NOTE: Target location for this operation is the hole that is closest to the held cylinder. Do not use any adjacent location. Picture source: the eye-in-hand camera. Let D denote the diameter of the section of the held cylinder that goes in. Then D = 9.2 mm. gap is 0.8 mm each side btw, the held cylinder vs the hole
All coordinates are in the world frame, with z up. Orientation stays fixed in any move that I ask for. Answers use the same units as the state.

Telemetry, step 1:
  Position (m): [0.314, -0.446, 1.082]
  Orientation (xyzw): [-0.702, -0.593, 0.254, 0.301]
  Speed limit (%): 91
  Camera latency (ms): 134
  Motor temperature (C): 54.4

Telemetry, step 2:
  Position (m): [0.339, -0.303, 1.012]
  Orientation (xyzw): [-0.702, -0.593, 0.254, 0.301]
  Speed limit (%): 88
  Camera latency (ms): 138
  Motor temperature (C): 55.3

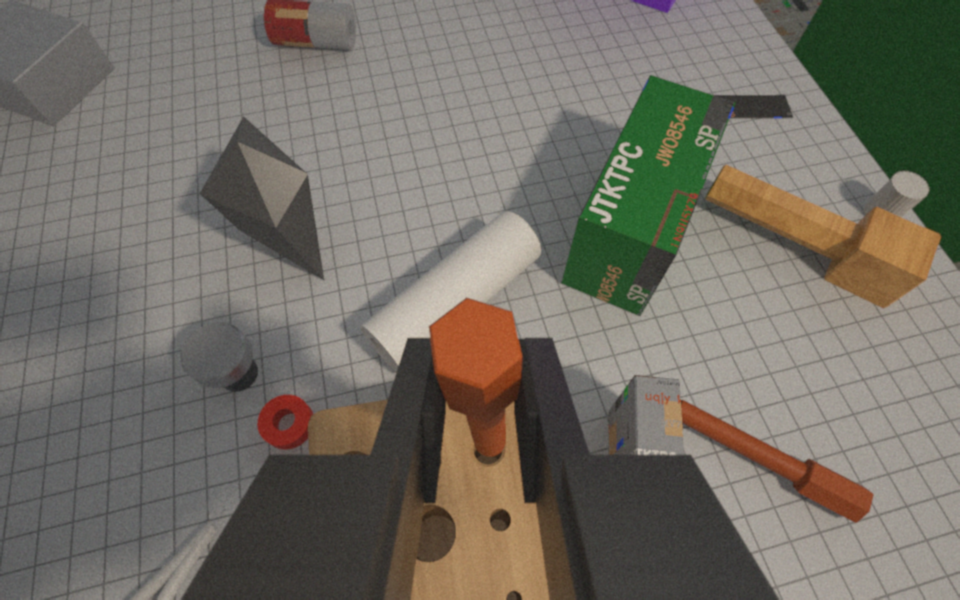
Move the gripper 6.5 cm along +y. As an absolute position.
[0.339, -0.238, 1.012]
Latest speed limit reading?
88%
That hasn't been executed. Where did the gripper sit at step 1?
[0.314, -0.446, 1.082]
